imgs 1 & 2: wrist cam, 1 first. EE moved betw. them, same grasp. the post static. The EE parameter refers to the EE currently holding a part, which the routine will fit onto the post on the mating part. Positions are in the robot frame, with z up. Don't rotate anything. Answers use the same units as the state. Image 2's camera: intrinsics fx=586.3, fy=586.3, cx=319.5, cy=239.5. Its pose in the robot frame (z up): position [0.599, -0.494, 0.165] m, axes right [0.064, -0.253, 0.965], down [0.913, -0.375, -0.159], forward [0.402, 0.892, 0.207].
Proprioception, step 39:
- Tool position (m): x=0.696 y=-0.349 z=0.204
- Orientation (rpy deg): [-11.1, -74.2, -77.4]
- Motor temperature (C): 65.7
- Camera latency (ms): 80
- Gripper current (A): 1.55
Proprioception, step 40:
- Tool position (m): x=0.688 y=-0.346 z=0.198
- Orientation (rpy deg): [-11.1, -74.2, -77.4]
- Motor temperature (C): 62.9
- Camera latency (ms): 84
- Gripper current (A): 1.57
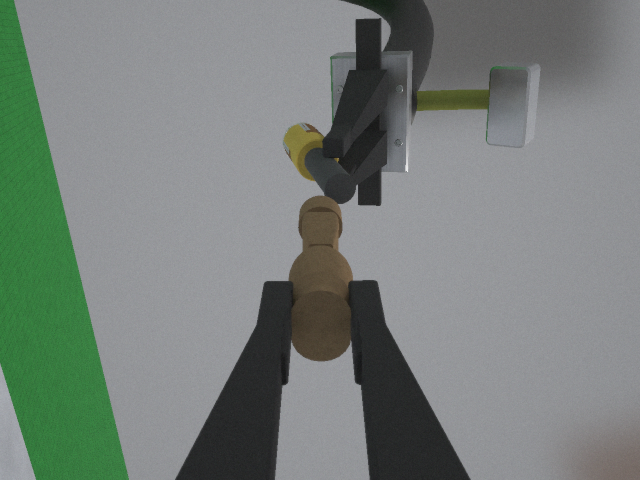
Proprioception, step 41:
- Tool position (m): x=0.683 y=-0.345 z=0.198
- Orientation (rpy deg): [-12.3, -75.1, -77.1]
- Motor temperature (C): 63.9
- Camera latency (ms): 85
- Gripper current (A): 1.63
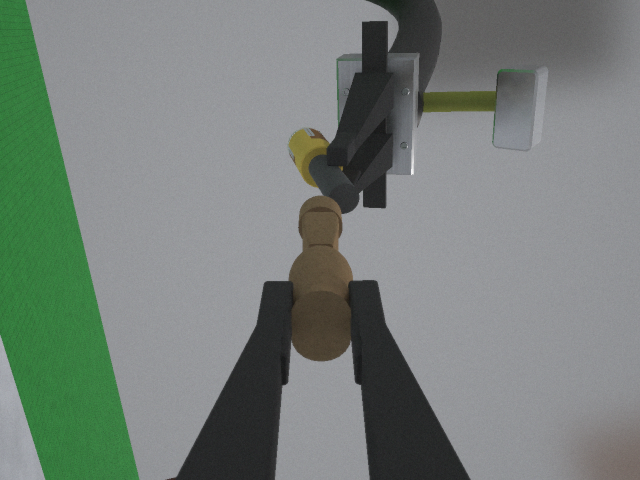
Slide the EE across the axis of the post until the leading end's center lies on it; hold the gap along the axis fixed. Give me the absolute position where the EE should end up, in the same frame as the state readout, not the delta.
x=0.678 y=-0.346 z=0.208
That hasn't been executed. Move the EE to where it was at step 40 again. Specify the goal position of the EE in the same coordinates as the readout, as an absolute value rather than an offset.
x=0.688 y=-0.346 z=0.198
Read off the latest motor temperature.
63.9 C
